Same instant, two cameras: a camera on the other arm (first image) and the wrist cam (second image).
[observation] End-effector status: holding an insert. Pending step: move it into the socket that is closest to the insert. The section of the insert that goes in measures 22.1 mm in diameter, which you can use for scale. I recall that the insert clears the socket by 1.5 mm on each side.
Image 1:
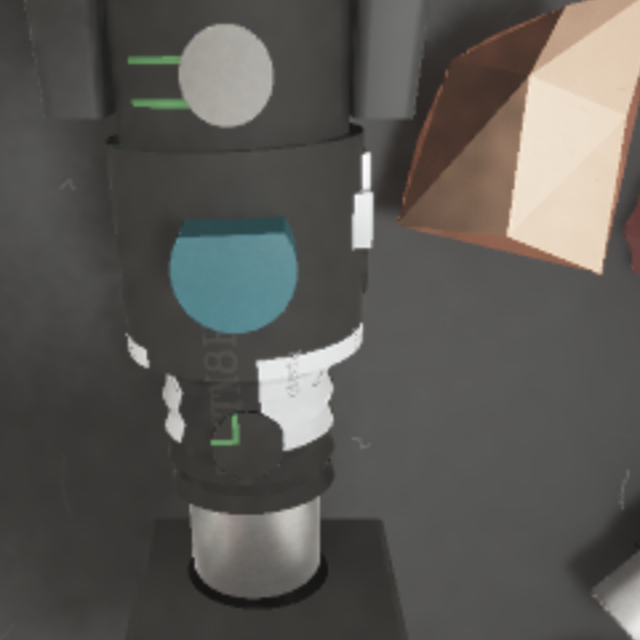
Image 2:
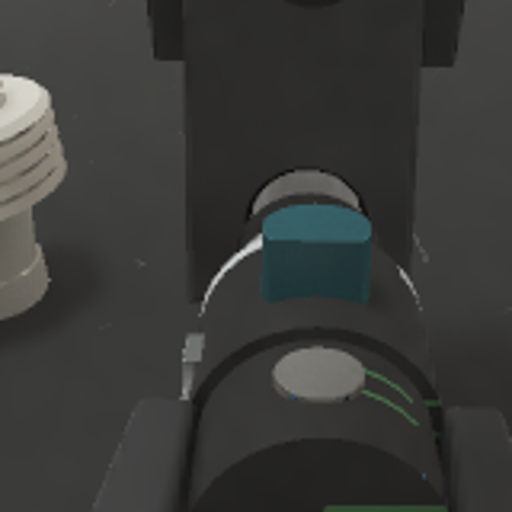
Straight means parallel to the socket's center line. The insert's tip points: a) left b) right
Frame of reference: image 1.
b

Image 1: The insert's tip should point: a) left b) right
a

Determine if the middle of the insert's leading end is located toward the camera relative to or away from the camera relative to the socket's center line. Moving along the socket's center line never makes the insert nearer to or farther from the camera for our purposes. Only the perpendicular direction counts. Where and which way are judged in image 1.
Toward

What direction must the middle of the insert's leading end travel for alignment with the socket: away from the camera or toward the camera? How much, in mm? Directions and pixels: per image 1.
Away, 2 mm
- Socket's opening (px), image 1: (258,567)
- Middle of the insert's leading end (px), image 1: (257,563)
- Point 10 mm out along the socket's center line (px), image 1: (258,519)
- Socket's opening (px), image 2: (306,226)
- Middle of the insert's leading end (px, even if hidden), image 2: (307,220)
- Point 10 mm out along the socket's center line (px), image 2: (305,247)
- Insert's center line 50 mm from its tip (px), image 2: (312,358)
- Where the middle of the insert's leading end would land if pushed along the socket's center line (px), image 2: (307,214)
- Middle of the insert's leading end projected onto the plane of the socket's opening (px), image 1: (257,574)

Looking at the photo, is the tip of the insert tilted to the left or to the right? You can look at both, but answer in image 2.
To the left.
